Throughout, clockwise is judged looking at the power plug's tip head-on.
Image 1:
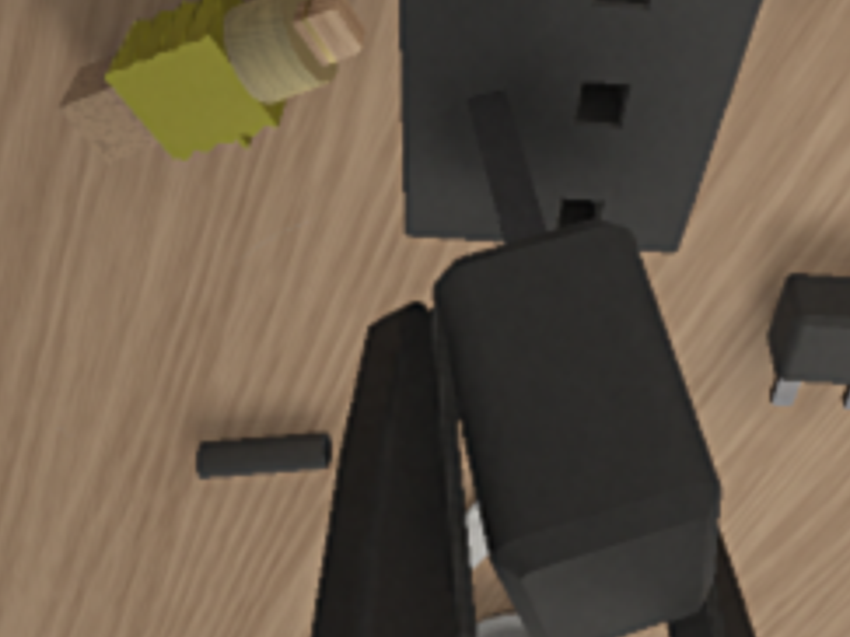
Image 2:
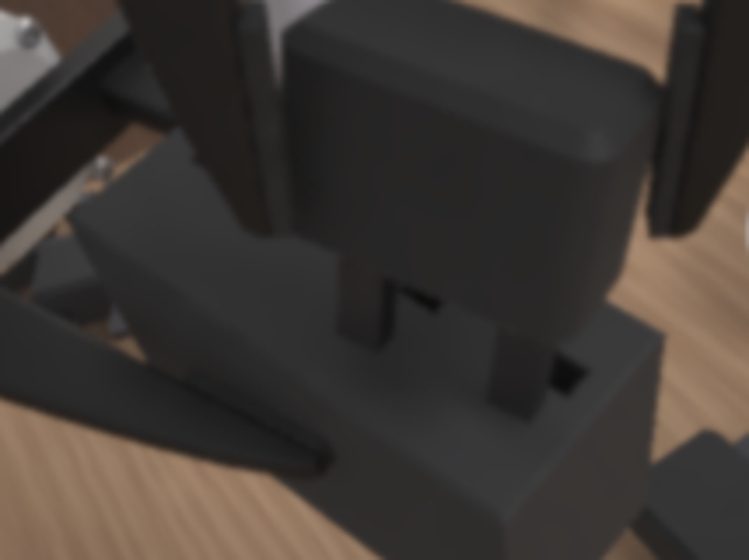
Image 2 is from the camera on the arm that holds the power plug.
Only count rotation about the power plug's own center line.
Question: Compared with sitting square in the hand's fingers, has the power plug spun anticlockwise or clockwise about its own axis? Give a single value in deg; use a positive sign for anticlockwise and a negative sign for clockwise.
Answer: +28.3
